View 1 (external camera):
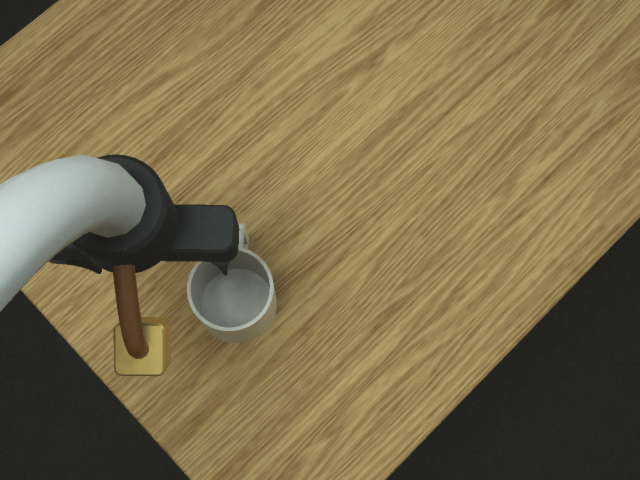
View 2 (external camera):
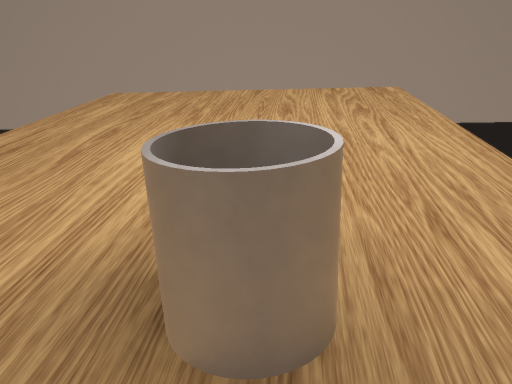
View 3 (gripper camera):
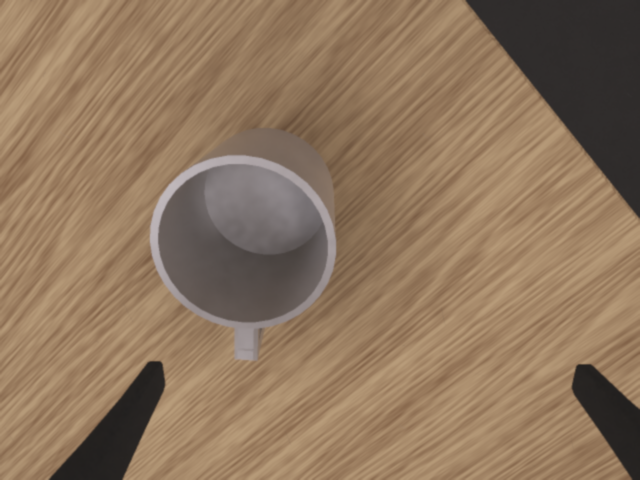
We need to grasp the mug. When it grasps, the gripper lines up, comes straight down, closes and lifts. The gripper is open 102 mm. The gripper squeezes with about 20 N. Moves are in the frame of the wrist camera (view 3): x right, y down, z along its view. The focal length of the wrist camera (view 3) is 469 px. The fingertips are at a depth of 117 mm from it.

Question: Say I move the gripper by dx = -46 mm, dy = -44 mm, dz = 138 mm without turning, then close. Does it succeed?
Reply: Yes

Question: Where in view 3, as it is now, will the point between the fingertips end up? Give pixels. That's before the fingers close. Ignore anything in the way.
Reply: (257, 221)

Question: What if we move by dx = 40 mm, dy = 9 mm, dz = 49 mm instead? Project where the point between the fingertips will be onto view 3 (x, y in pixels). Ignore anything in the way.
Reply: (465, 361)

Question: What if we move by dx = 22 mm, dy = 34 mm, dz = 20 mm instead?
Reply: (436, 470)

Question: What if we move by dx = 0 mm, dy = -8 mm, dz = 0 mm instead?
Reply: (367, 344)

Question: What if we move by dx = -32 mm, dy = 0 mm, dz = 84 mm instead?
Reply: (271, 318)

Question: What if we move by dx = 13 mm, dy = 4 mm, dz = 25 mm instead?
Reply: (402, 366)

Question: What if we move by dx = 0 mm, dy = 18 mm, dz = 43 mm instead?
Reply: (354, 391)

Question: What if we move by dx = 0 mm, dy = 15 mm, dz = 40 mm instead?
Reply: (355, 387)
